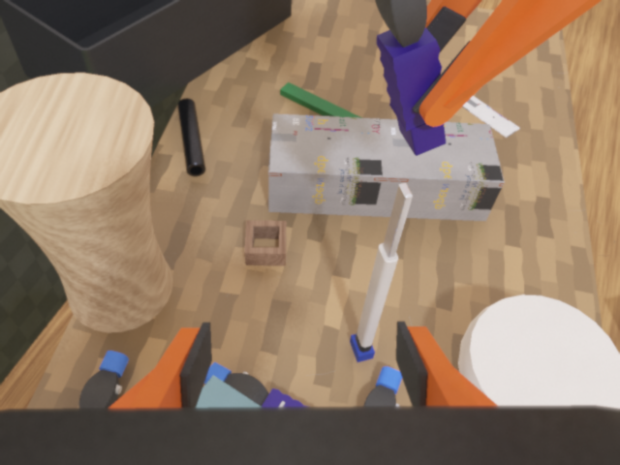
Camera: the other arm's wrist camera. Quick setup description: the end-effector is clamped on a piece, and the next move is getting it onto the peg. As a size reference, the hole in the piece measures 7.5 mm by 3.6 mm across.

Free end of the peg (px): [406, 188]
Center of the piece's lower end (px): [422, 136]
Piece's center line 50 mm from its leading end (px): [400, 8]
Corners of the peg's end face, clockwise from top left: [400, 183], [405, 182], [411, 194], [406, 195]
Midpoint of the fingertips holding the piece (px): [412, 96]
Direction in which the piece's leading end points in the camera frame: [0.27, 0.59, 0.76]
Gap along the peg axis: 26.0 mm
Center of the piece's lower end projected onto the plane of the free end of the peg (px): [408, 186]
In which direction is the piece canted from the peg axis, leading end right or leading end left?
Right
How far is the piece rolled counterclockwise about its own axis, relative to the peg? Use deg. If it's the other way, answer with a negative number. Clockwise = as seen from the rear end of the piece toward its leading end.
0
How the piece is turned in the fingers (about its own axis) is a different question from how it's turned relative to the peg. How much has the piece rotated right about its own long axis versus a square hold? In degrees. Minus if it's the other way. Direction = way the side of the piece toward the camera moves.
1
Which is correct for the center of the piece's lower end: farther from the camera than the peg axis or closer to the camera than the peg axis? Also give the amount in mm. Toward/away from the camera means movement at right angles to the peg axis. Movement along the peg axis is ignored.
Farther, 1.4 mm
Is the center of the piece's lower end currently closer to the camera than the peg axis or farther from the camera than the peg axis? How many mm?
Farther, 1.4 mm
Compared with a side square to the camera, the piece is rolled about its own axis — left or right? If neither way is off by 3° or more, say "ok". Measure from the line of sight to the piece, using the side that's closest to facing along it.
Right
